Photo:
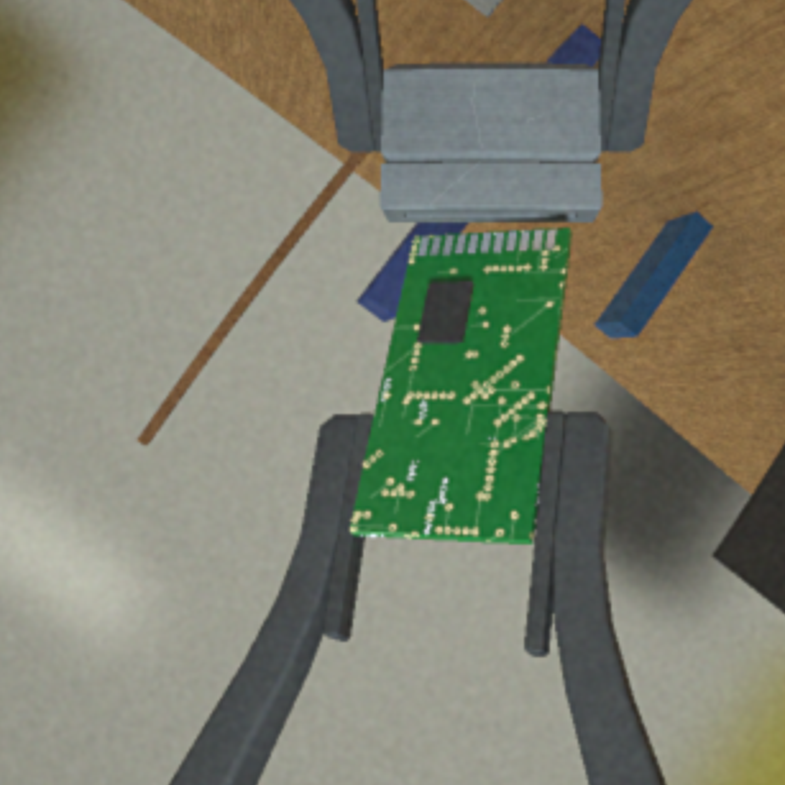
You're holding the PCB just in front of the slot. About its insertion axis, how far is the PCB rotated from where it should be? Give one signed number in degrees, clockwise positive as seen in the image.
-18°

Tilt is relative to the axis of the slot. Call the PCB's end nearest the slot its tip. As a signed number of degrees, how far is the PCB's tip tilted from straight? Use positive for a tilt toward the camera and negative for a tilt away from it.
-25°

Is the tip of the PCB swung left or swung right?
It's swung right.

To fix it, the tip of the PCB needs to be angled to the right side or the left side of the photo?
It needs to be angled to the left side.

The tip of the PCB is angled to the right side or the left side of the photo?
It is angled to the right side.
